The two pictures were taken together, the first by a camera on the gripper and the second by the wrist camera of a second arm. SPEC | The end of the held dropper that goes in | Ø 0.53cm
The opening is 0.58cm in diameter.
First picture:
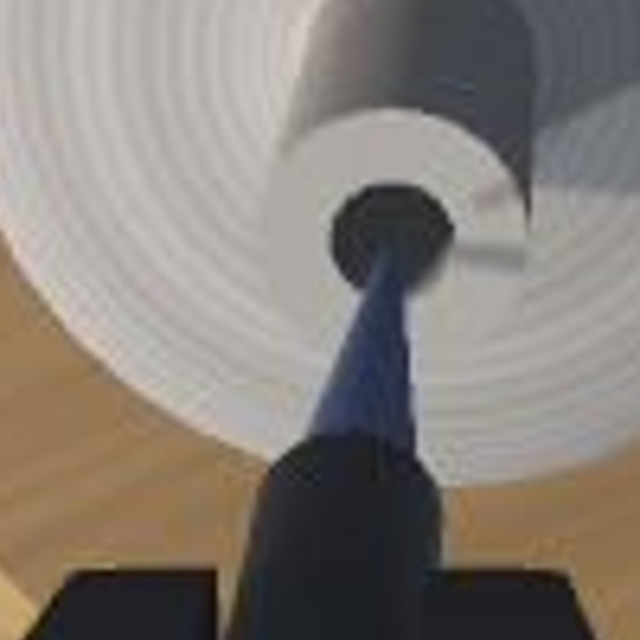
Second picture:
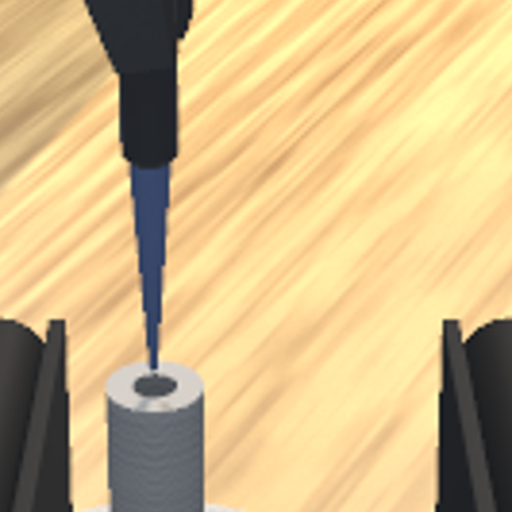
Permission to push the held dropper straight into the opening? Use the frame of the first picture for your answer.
Yes. It's lined up and straight, so slide it straight in.
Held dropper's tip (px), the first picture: [390, 261]
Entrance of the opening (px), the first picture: [392, 241]
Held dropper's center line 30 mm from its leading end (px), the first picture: [350, 512]
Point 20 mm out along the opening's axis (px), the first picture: [368, 392]
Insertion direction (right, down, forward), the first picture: [0.00, -0.31, 0.95]
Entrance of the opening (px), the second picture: [154, 386]
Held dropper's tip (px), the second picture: [153, 369]
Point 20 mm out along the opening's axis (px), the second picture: [152, 248]
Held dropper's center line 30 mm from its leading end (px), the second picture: [149, 157]
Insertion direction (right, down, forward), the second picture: [-0.01, 0.83, 0.56]
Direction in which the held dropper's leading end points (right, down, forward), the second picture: [-0.01, 0.83, 0.56]
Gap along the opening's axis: 2.5 mm
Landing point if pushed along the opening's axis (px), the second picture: [153, 385]
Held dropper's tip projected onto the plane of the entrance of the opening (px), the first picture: [392, 244]
